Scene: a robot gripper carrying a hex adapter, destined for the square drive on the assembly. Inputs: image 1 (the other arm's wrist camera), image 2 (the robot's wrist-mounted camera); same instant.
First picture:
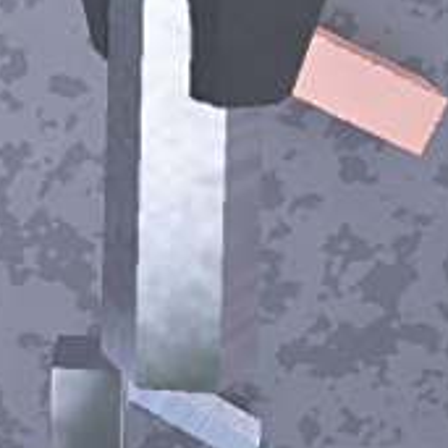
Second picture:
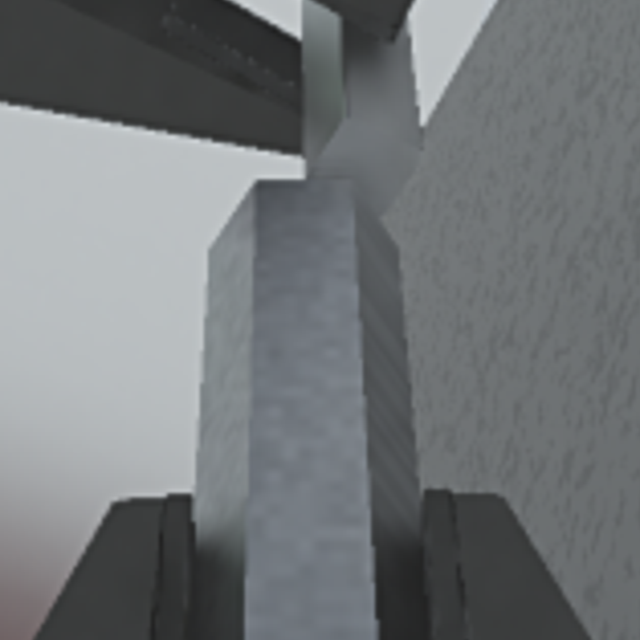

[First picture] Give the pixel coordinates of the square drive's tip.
(91, 352)
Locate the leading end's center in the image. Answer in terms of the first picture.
(178, 360)
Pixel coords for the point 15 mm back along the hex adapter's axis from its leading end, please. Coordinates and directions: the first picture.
(182, 181)
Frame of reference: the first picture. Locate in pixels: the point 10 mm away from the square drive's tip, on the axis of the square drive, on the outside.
(94, 235)
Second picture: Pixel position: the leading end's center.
(303, 244)
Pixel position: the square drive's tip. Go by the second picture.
(364, 168)
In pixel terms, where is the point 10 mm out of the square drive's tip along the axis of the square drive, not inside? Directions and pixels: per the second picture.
(370, 272)
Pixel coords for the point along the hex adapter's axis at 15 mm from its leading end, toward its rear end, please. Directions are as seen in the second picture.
(306, 414)
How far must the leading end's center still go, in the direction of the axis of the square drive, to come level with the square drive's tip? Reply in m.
0.0002 m
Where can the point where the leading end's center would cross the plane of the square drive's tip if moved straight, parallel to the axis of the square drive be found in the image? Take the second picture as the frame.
(303, 243)
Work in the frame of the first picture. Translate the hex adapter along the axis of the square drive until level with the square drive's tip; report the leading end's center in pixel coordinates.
(178, 362)
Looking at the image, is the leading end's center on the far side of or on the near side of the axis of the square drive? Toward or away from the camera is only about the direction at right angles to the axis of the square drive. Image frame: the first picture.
Near side
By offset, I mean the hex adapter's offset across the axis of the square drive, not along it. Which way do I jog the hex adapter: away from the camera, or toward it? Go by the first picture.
away
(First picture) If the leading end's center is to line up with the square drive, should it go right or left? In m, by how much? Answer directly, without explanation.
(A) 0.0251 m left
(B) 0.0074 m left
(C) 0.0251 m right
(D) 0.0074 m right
B
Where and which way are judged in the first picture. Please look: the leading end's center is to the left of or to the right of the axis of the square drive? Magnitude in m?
0.0074 m right
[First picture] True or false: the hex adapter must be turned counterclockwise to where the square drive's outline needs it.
True
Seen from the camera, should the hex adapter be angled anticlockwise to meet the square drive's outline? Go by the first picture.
Yes
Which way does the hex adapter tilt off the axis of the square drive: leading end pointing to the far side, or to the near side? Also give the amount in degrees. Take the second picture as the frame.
0°
